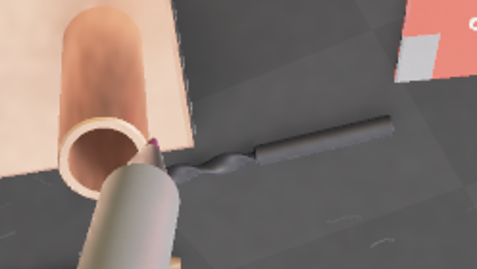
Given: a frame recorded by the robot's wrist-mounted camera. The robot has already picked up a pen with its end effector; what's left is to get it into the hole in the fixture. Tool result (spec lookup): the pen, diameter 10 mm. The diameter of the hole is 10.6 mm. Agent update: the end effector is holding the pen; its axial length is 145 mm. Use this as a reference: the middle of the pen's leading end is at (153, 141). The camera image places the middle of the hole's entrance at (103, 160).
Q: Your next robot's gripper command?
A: Tilt the pen's back end 6 degrees to the right and 7 degrees away from the viewer, pivoting on its leading end. Move the pen 7 mm to the left and 7 mm away from the viewer. Then push it straight in.
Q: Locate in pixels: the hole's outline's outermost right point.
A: (140, 158)
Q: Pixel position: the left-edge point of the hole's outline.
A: (67, 162)
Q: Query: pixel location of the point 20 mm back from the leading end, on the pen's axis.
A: (140, 195)
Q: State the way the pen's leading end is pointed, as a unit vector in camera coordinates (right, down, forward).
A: [0.09, -0.42, 0.90]
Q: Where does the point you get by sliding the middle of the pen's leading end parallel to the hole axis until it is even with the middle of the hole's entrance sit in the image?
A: (151, 114)
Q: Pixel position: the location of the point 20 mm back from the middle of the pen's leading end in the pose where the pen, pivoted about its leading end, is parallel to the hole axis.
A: (159, 211)
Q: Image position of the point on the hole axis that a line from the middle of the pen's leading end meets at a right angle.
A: (104, 187)
